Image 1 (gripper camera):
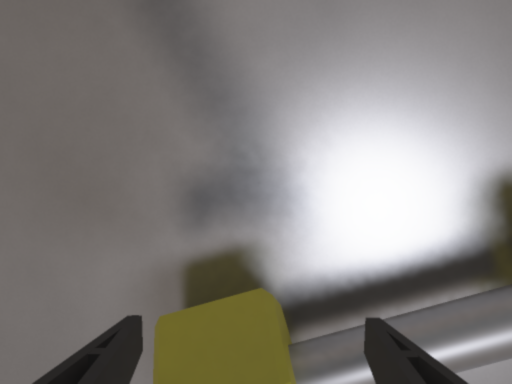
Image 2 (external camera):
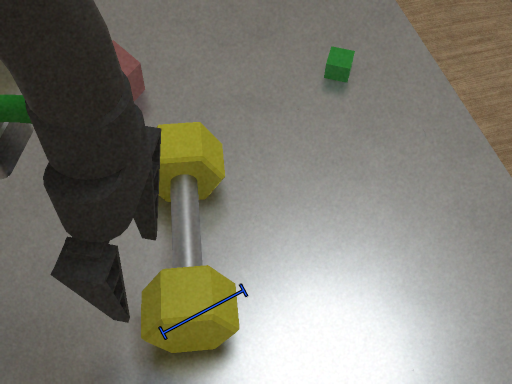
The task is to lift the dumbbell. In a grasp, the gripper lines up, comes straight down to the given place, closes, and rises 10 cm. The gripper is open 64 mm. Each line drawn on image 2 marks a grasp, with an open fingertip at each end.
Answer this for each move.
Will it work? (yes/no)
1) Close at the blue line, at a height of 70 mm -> no
